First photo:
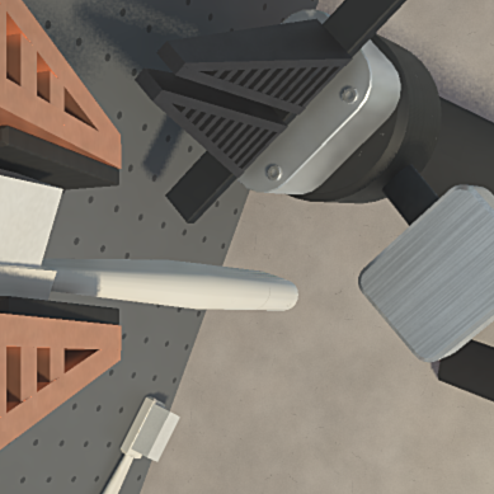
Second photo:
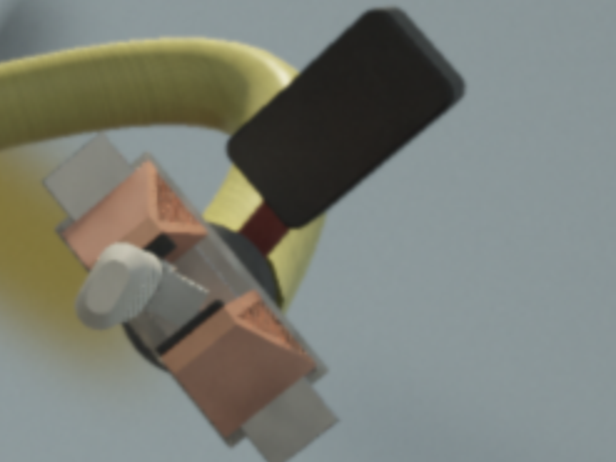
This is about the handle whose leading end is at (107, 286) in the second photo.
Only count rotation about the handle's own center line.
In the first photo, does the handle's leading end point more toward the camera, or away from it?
away
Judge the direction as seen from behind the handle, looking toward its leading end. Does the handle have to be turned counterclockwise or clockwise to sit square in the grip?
counterclockwise
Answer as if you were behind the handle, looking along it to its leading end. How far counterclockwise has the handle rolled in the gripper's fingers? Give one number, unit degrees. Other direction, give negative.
-20.5
